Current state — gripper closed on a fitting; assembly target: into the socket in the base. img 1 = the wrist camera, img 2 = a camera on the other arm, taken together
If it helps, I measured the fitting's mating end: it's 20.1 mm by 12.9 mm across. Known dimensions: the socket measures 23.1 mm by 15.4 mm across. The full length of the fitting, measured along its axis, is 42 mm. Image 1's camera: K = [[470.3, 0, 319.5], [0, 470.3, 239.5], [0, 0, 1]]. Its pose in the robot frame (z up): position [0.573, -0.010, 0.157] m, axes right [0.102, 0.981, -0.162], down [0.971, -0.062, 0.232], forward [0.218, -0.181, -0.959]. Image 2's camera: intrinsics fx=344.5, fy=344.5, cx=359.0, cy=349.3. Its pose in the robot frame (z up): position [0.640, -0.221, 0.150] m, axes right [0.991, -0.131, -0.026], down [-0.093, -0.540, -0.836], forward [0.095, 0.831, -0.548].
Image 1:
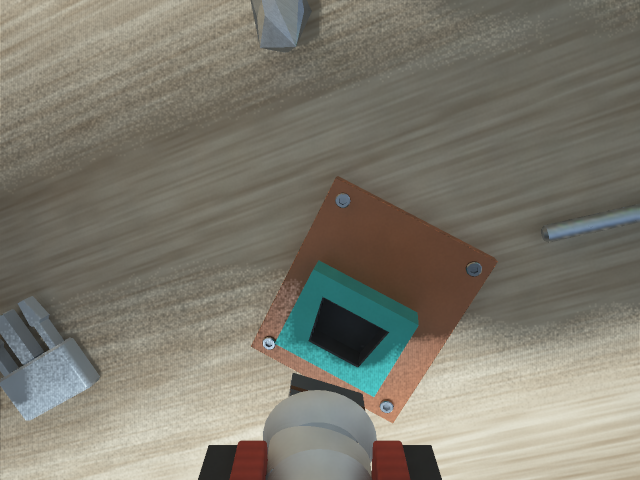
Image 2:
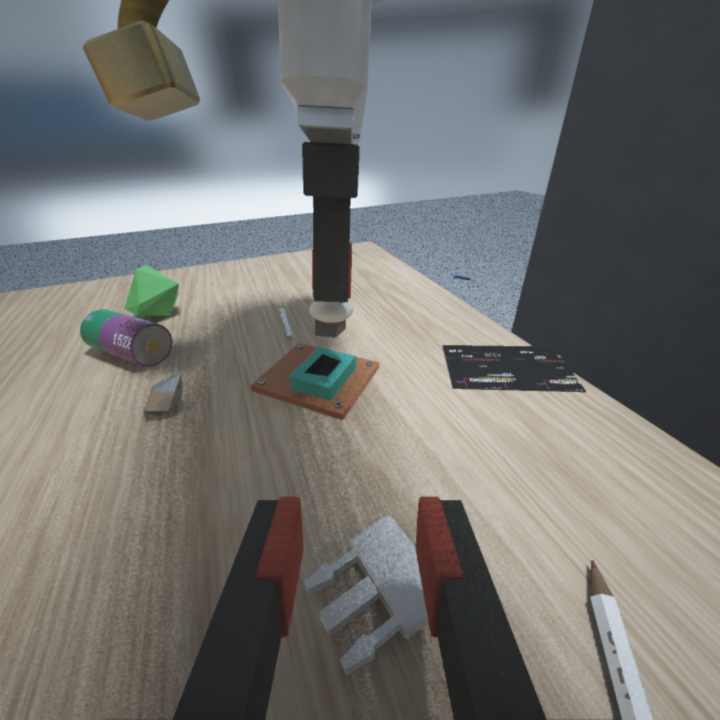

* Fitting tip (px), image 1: [320, 401]
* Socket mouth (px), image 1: [344, 334]
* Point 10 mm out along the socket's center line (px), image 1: [340, 348]
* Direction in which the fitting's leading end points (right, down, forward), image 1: [0.00, -0.31, 0.95]
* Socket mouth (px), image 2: [323, 365]
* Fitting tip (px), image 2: [331, 332]
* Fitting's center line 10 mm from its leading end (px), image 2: [331, 316]
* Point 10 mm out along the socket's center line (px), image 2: [322, 353]
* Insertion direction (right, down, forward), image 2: [0.03, 0.84, 0.55]
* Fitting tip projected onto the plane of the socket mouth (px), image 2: [334, 368]
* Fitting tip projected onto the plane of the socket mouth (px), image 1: [333, 354]
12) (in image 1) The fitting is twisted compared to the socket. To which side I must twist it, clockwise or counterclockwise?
Clockwise
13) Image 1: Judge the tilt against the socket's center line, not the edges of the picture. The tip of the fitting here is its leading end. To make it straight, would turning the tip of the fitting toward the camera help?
No
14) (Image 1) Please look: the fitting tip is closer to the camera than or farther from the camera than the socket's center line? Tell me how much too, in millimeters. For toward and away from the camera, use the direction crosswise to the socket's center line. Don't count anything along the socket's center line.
8 mm farther
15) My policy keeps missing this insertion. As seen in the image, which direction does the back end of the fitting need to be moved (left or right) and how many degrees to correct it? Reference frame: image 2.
Left, 5 degrees
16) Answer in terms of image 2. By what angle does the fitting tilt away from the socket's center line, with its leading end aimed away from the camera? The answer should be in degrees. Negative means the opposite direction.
-9
